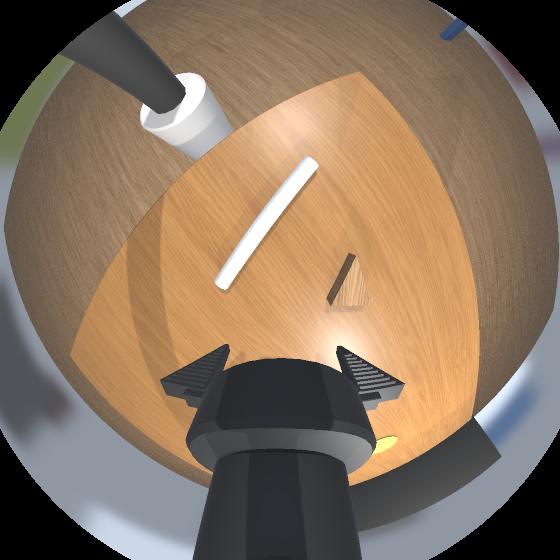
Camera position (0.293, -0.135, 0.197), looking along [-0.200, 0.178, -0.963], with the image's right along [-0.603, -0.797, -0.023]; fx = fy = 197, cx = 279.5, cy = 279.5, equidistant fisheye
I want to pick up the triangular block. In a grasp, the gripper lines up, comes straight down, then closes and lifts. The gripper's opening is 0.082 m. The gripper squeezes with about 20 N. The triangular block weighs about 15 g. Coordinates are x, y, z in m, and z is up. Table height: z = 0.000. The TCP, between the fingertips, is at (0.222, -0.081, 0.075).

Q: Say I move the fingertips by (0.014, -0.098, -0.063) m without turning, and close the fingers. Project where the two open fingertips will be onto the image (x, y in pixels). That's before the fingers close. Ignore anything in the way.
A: (313, 245) and (390, 249)

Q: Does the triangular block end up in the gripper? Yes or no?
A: No

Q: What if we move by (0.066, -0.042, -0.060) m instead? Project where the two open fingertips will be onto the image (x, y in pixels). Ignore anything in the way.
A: (233, 238) and (320, 239)

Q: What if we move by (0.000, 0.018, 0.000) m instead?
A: (214, 357) and (316, 361)

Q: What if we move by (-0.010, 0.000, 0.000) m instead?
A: (238, 356) and (342, 357)

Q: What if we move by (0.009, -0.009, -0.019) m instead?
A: (235, 323) and (335, 324)

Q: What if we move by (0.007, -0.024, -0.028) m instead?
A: (252, 309) and (348, 309)

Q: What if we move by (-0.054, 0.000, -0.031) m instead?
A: (274, 366) and (354, 364)

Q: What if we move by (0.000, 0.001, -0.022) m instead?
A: (235, 334) and (330, 335)

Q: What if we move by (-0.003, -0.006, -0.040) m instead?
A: (246, 322) and (333, 323)
